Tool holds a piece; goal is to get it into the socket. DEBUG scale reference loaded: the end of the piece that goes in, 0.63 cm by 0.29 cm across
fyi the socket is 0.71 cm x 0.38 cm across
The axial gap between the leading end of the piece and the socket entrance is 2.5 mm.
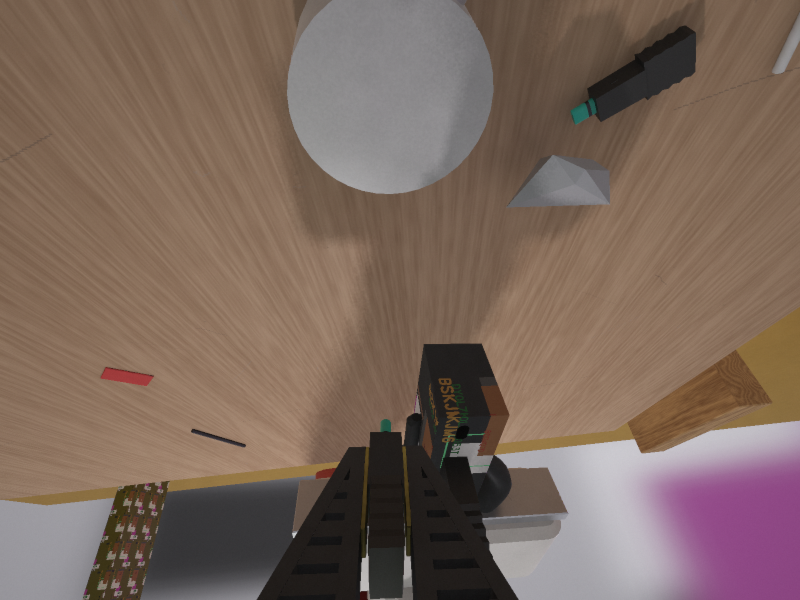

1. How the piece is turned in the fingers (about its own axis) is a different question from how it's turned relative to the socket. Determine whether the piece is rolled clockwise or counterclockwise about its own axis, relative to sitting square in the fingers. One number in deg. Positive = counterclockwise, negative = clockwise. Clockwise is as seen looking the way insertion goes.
0
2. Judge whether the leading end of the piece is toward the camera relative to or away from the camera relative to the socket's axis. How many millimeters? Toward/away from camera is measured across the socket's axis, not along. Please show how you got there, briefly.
Tip at (385,427), socket at (462,432)
Gap along the axis ≈ 2.5 mm
Pushed straight in, it lands at (385,420)
Its miss has a component of 24.7 px toward the camera
Scale that way ≈ 2.0 px/mm
Offset = 24.7 / 2.0 = 12.4 mm
So: 12.4 mm toward
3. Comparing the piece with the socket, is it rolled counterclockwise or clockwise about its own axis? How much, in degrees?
2° counterclockwise
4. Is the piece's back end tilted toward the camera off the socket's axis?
yes
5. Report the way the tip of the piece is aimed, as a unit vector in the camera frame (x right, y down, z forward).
[-0.04, -0.36, 0.93]
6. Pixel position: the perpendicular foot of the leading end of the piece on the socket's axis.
(464,440)
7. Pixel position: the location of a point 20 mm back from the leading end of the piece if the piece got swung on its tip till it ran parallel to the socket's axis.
(390,502)
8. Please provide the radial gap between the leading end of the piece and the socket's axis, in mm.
24.9
